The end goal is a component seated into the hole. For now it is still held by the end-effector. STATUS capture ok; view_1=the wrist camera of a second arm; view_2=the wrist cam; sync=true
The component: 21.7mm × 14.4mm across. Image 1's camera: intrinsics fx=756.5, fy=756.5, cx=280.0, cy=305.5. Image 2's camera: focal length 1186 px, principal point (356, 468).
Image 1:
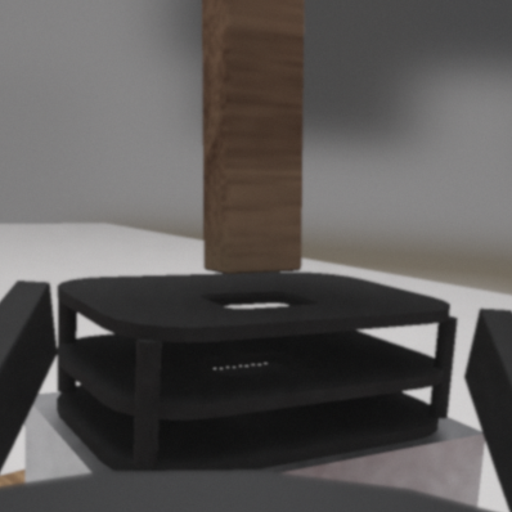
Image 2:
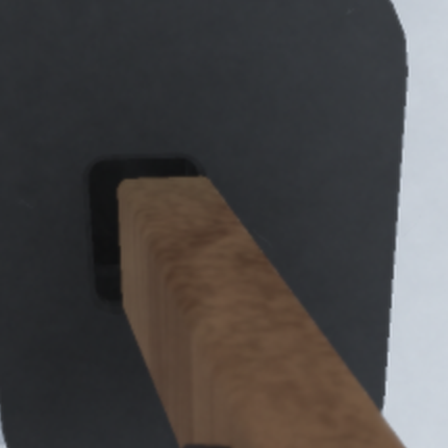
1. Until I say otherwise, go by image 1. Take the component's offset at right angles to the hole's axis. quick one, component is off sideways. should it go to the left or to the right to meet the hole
to the right
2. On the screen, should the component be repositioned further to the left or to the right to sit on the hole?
It should be repositioned further to the right.
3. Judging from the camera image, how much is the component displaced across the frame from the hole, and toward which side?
2 mm toward the left
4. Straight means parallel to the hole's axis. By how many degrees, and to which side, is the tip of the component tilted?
3° to the right
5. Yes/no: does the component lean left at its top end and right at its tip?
yes
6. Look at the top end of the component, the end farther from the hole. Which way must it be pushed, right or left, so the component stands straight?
Right
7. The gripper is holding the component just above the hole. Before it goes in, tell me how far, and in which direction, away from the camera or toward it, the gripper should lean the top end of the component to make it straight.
3 degrees, toward the camera
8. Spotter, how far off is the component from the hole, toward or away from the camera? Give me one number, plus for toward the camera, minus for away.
-1 mm
